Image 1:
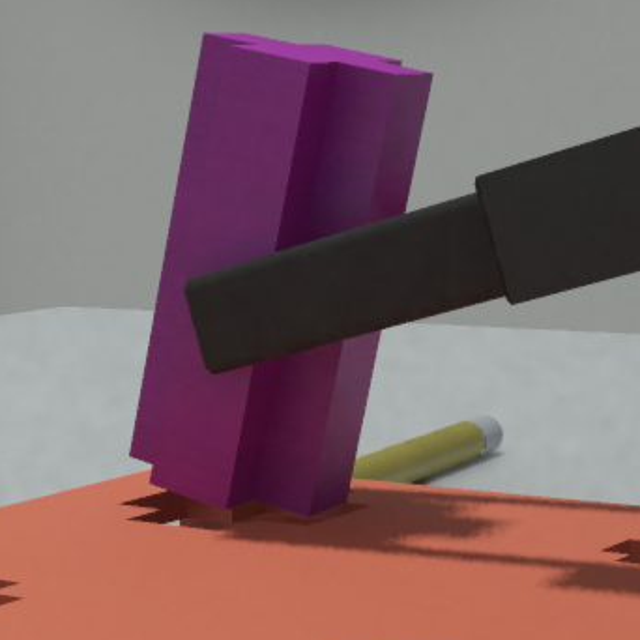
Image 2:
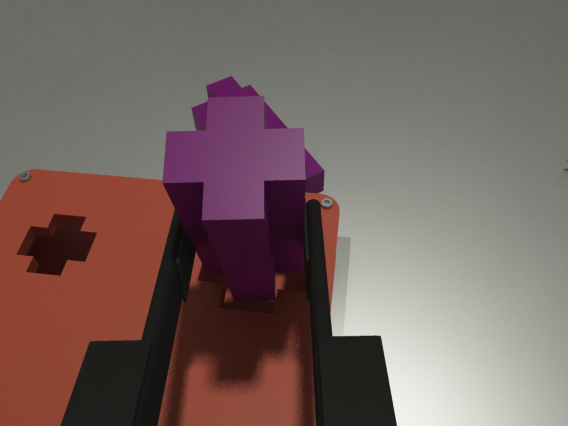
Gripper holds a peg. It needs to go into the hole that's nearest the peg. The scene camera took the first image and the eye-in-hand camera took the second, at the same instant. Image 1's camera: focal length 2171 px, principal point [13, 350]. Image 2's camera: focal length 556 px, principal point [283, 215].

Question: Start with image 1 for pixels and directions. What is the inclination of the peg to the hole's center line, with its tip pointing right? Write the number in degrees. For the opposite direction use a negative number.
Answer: -12

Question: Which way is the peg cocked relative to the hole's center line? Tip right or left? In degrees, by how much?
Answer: Left, 12°

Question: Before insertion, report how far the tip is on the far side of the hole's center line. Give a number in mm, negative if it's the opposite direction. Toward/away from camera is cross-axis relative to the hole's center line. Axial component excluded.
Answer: 0.7

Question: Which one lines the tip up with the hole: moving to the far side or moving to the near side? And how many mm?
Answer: Near side, 0.7 mm

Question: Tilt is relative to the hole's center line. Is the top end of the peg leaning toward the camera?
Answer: Yes

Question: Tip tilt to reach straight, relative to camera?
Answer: 7° toward the camera.

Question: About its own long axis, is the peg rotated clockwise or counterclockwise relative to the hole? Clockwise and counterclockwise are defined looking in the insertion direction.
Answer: Counterclockwise

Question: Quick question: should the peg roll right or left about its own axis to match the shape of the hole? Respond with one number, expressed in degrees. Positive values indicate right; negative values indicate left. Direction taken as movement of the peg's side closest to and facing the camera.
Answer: -8

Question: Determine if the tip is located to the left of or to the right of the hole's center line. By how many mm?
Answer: Left, 0.9 mm

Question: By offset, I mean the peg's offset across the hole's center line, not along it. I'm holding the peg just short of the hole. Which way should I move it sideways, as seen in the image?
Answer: Right.

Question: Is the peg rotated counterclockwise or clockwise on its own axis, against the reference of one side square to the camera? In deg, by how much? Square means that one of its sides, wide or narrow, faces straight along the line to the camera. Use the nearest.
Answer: Clockwise, 25°
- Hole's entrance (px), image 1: [242, 504]
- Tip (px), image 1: [237, 479]
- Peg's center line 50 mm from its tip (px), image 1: [289, 198]
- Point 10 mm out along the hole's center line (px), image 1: [240, 447]
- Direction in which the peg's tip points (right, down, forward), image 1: [-0.15, 0.96, 0.24]
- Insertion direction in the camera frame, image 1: [0.05, 0.99, 0.11]
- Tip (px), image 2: [255, 254]
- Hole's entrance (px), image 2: [255, 263]
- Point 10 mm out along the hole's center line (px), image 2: [253, 248]
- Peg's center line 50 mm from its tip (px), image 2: [243, 197]
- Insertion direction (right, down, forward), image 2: [0.03, 0.61, 0.79]
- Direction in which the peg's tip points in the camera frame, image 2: [0.02, 0.40, 0.92]
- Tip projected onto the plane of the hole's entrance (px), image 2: [256, 261]
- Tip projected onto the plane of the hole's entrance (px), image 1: [237, 504]

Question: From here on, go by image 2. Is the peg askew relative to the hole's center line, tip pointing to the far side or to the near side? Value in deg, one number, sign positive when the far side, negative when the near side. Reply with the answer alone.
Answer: 14

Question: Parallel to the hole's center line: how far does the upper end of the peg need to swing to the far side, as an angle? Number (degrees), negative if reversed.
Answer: 14

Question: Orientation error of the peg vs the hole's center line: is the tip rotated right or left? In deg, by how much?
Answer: Right, 2°

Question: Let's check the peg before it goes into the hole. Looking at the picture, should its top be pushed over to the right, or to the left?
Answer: Right
